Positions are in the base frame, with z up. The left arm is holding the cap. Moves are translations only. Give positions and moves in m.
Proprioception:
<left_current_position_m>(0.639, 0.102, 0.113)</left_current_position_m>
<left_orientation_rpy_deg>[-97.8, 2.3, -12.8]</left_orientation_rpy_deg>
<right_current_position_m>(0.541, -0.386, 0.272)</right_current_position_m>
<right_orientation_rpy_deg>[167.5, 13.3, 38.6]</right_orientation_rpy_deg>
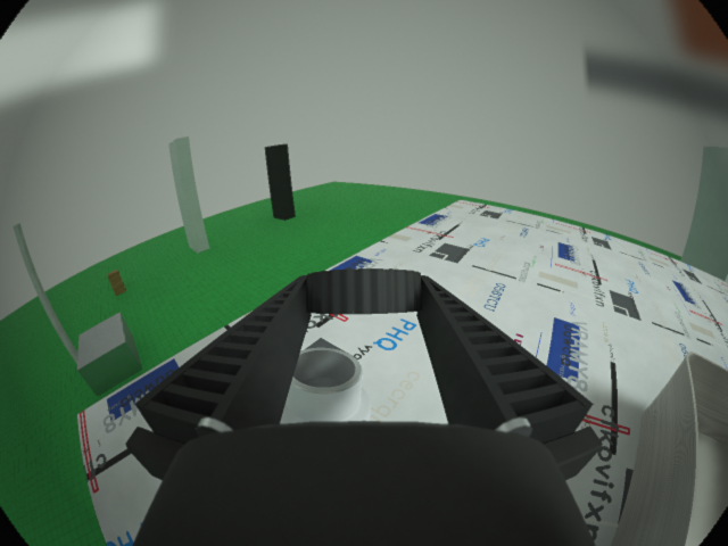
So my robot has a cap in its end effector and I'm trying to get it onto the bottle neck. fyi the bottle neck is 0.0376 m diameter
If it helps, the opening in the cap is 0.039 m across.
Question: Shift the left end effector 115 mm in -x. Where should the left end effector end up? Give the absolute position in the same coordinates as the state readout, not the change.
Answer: (0.524, 0.102, 0.113)
